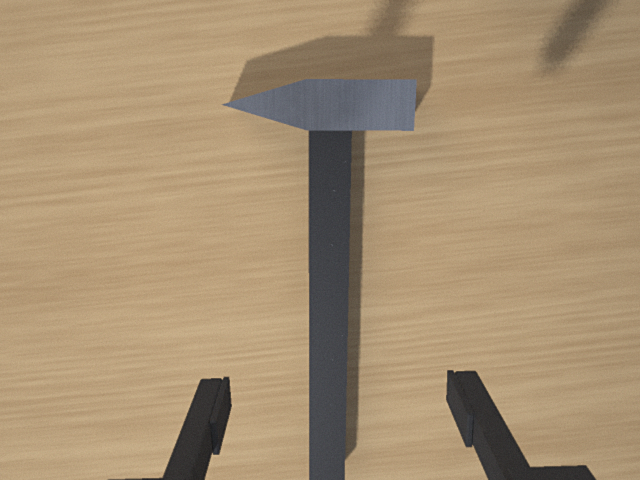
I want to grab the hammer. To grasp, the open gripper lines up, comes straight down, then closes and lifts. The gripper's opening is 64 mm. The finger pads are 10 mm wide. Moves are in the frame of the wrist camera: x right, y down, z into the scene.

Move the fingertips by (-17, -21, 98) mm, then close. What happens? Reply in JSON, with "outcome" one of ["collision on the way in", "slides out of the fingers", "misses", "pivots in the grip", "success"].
{"outcome": "pivots in the grip"}
